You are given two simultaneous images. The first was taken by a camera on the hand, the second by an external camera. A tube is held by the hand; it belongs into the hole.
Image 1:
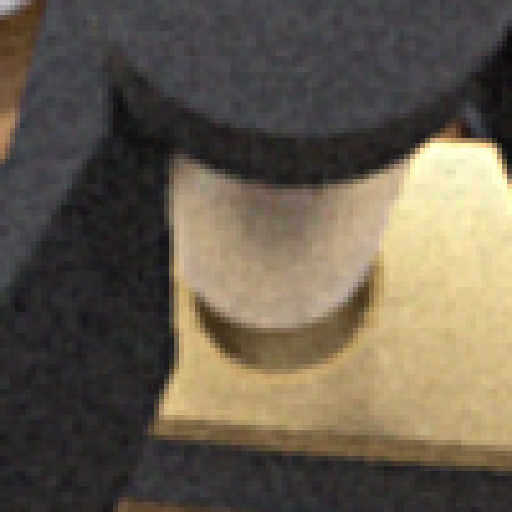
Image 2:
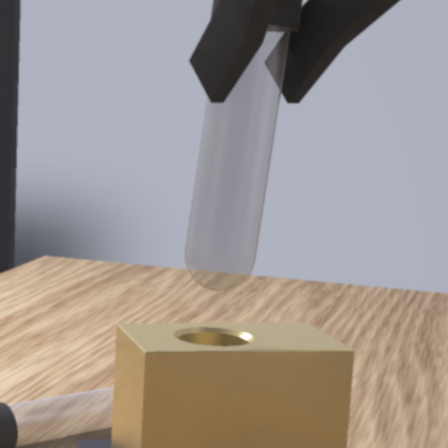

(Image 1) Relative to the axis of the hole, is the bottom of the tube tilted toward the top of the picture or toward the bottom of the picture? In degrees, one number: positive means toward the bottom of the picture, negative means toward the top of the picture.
1

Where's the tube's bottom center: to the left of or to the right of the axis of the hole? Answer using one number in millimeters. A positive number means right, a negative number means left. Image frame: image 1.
0

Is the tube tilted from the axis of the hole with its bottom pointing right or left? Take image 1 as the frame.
left

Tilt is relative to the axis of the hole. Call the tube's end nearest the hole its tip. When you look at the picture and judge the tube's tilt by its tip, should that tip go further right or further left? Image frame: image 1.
The tip should go further right.

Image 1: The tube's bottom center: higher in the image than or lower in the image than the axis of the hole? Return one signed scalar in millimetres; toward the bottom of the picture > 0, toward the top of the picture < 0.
-2

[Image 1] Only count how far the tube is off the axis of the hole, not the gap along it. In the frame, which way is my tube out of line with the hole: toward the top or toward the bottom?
top

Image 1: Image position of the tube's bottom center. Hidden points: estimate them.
(272, 246)

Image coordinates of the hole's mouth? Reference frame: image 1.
(280, 282)

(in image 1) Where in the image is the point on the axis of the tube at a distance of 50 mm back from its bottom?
(282, 150)

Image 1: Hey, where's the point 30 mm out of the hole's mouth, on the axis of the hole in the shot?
(262, 243)

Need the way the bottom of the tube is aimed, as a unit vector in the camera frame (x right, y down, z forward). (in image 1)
[0.10, 0.38, 0.92]

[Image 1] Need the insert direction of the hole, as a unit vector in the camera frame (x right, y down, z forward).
[0.21, 0.37, 0.91]

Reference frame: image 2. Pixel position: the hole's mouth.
(213, 336)

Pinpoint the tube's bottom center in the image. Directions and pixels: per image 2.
(214, 289)

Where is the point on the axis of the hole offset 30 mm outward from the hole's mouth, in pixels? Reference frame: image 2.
(218, 257)

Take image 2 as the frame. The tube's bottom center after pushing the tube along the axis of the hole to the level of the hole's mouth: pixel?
(212, 335)

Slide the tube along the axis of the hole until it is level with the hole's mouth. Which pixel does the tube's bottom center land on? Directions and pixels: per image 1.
(282, 268)

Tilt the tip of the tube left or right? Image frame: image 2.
Right

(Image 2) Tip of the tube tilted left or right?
Left
